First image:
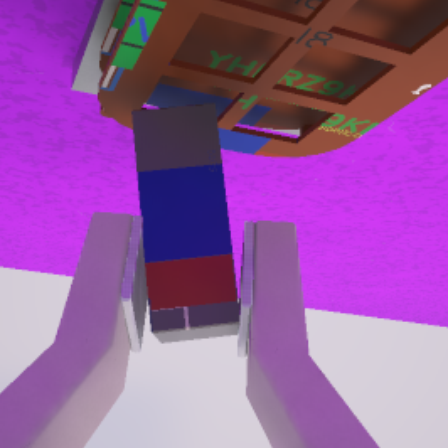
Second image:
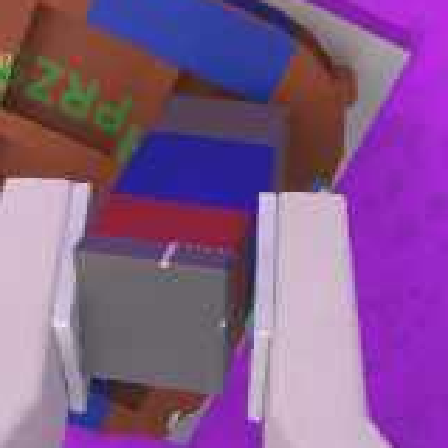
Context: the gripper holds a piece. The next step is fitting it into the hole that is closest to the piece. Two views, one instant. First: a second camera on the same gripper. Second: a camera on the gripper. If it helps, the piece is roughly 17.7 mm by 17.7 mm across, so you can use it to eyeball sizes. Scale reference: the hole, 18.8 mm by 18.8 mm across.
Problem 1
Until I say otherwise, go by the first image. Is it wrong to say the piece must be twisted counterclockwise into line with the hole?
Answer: Yes
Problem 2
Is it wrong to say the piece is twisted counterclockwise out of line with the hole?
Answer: No
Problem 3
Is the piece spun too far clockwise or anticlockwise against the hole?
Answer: anticlockwise
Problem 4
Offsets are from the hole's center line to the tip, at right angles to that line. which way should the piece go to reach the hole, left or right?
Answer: right
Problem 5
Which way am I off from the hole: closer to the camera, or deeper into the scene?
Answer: Deeper into the scene.
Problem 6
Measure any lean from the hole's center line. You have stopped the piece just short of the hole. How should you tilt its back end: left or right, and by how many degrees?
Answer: Left, 7°
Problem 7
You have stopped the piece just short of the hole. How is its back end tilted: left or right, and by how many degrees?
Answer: Right, 7°
